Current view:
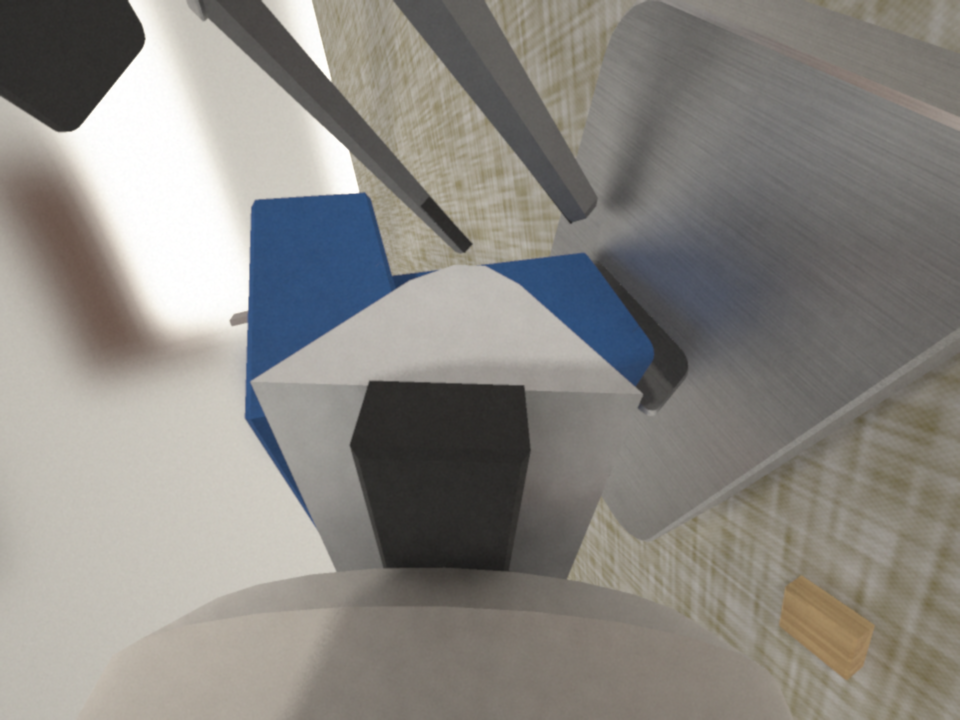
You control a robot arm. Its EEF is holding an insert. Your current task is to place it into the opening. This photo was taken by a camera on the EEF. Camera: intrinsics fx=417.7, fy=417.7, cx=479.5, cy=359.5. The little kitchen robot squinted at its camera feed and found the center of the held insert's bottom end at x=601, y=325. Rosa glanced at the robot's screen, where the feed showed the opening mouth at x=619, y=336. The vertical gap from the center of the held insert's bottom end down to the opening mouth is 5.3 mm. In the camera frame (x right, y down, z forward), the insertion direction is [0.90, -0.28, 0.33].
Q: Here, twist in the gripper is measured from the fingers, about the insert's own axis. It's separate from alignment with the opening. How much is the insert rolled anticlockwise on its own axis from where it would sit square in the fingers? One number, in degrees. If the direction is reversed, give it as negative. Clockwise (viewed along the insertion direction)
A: -10.8
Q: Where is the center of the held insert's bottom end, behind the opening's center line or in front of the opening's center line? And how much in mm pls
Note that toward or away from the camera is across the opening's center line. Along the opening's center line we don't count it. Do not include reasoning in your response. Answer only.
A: 1.5 mm in front
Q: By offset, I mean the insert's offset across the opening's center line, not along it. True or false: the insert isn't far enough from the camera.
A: True
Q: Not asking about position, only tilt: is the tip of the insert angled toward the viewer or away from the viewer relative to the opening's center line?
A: toward
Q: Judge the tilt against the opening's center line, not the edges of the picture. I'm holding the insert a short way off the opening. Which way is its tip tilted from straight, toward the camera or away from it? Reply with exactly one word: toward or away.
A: toward
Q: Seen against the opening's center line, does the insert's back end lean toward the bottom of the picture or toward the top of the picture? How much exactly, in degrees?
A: 7.0° up
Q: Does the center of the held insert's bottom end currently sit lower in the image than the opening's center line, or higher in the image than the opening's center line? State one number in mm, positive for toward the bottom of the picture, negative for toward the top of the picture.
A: -4.3
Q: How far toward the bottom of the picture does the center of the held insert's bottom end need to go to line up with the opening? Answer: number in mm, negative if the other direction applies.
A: 4.3
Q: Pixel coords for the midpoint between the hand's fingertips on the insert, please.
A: x=468, y=338
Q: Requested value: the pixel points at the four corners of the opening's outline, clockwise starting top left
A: x=591, y=257, x=691, y=364, x=648, y=417, x=569, y=317
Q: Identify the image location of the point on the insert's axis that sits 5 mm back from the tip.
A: x=583, y=328
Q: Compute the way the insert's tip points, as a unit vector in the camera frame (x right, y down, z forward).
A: [0.95, -0.17, 0.26]
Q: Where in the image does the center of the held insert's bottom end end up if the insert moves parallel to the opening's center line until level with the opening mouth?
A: x=617, y=320
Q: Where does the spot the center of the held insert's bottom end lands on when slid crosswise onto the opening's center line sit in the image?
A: x=603, y=342
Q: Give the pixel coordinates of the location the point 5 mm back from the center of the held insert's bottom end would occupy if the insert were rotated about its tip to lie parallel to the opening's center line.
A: x=585, y=330
